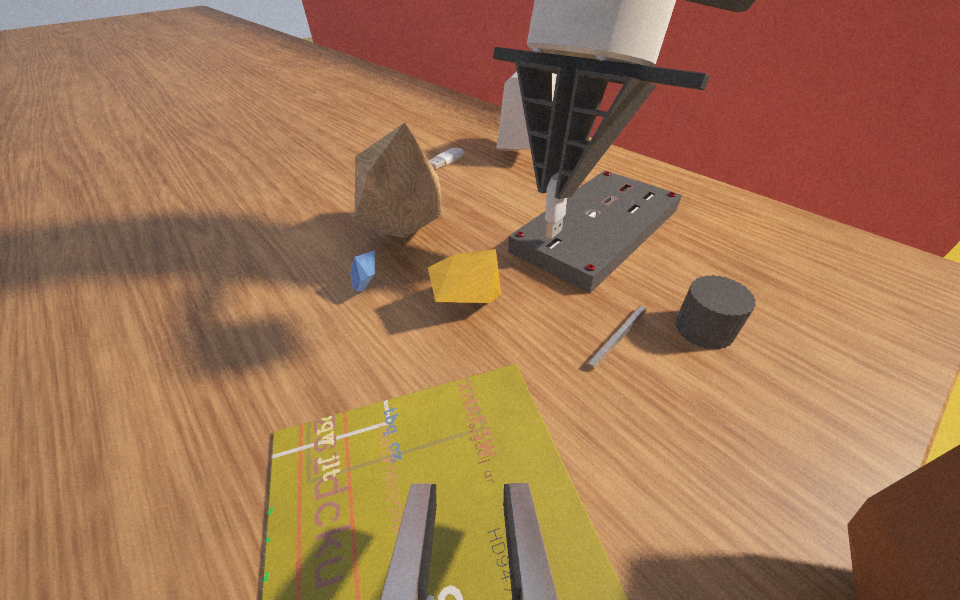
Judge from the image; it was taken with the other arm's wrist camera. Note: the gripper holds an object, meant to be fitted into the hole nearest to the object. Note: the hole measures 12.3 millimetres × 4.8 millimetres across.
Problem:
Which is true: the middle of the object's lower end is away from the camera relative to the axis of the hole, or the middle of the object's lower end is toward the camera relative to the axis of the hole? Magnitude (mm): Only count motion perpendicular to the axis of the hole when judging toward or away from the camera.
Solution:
Toward, 0.9 mm
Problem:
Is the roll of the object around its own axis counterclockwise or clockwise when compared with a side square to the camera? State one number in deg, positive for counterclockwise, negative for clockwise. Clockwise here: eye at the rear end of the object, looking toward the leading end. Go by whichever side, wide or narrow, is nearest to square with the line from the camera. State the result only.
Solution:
-31.0
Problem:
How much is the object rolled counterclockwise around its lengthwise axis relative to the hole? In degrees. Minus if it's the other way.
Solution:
2.0
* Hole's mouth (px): [553, 243]
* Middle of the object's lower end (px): [554, 233]
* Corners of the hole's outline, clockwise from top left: [545, 246], [556, 237], [562, 240], [551, 249]
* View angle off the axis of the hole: 54.6 deg
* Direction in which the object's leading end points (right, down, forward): [0.07, 0.72, 0.69]
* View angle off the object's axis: 55.3 deg
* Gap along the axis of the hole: 8.2 mm
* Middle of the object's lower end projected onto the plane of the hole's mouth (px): [552, 243]
